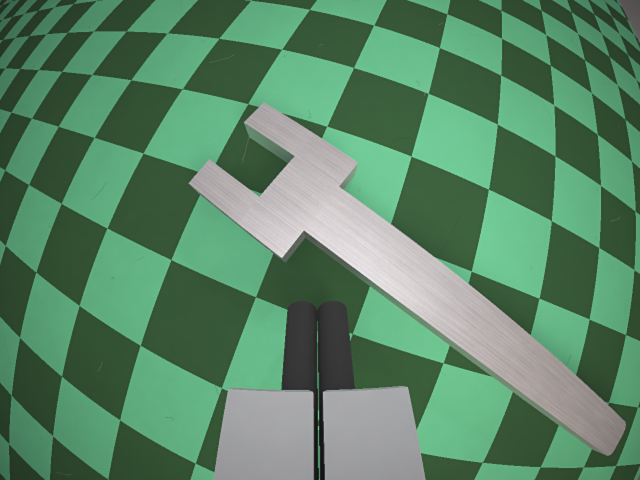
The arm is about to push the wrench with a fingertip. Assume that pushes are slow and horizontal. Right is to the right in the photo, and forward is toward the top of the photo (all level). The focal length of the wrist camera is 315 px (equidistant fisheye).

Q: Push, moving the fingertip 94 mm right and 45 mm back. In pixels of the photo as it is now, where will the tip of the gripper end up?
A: [545, 406]

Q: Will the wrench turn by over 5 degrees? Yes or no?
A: No
